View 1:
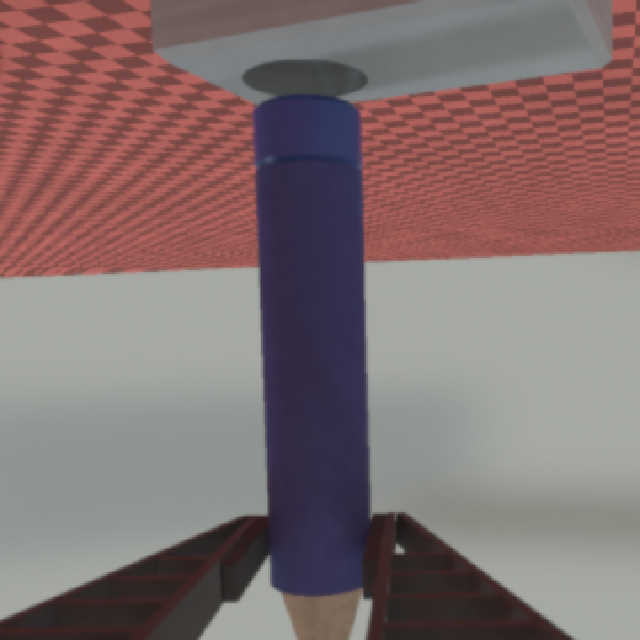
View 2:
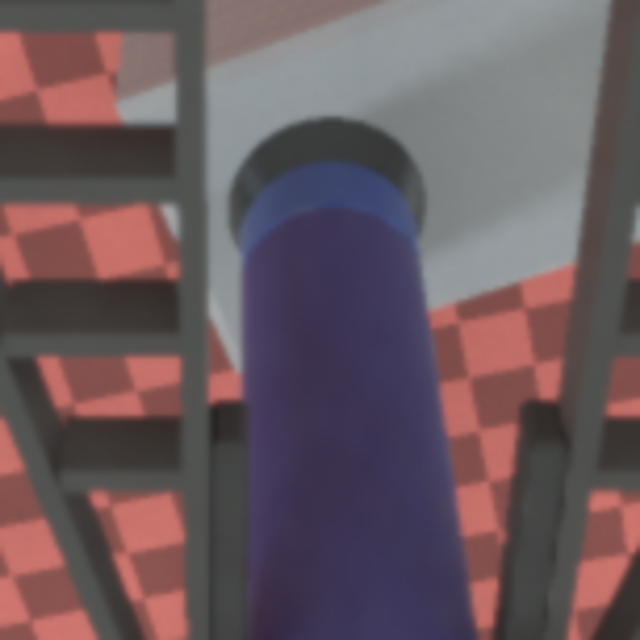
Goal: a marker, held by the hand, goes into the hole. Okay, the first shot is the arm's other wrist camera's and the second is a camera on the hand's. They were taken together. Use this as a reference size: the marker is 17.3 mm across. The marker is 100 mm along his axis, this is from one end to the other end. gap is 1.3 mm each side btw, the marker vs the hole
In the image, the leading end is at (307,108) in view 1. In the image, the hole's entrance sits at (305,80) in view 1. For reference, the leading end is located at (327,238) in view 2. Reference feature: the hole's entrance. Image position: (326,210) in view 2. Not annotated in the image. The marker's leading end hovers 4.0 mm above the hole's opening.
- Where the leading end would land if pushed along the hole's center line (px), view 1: (306,82)
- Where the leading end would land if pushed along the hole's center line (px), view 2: (326,219)
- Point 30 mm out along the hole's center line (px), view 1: (311,273)
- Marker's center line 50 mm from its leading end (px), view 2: (352,547)
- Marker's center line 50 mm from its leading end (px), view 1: (316,419)
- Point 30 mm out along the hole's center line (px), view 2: (340,372)

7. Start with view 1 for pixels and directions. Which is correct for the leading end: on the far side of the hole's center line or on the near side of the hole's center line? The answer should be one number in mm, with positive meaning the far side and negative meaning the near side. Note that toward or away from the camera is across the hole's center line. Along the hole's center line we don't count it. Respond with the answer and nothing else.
1.0
